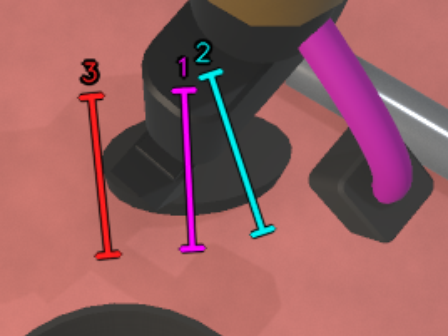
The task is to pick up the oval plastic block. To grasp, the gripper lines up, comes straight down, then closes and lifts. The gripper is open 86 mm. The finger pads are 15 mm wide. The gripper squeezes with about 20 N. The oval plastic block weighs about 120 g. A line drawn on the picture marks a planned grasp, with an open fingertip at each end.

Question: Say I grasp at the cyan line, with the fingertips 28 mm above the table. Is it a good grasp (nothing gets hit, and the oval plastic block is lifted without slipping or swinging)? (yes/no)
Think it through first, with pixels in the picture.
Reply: Open fingertips: [210, 74] and [262, 231]
Way in: clear.
The fingers overlap it by 7 mm from their tips.
Width at the pads: 46 mm
Once gripped, the pads press on it about 10° from head-on.
Weight: about 120 g
Center of mass: [195, 164], 21 mm horizontally from the middle of where it's gripped
The pads can hold that.
Answer: yes
